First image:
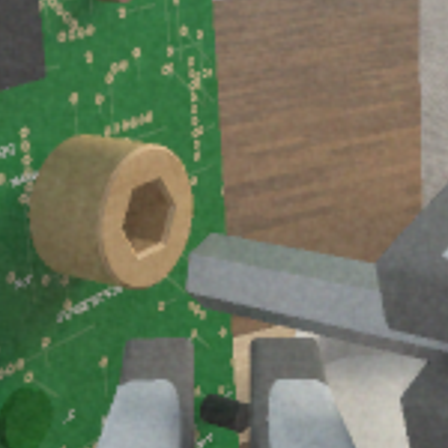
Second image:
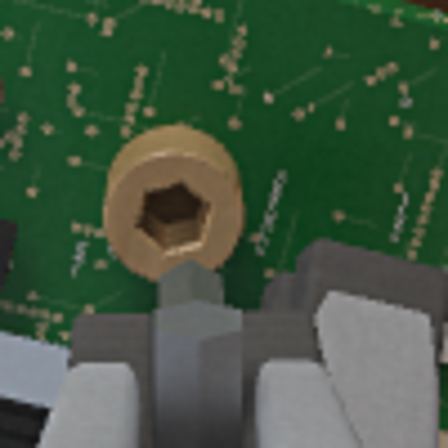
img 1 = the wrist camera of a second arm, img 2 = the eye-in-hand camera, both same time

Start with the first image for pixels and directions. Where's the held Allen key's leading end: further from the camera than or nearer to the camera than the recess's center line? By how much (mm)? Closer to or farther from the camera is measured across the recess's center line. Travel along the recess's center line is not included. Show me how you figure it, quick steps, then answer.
The first image: tip at (204, 269), recess at (149, 218)
The second image: tip at (190, 290), recess at (174, 219)
Let g be the gap along the axis, d the offset away from the first image's camera, and s the offset downward in the first image
s ≈ 4.0 mm
In the first image it looks 6.2 mm out along the axis: 0.78 g + 0.62 d - 0.01 s = 6.2
In the second image it looks 7.4 mm out along the axis: 0.33 g - 0.72 d + 0.6 s = 7.4
Solving: g = 9.9 mm, d = -2.4 mm
So: nearer, 2.4 mm
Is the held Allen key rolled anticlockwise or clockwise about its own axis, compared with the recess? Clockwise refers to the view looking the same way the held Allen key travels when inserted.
anticlockwise
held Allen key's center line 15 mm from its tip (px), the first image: (335, 297)
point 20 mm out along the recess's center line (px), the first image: (311, 248)
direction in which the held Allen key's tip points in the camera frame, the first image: [-0.80, -0.11, 0.60]
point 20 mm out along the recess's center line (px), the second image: (175, 288)
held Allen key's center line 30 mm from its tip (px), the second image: (195, 422)
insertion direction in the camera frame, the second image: [-0.01, -0.25, 0.97]
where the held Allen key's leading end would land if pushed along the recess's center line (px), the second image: (188, 256)
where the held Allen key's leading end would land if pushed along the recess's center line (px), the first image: (127, 253)
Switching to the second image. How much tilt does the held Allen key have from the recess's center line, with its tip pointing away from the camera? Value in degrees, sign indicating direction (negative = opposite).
0
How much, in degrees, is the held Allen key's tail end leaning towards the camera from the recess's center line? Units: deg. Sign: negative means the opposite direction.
0
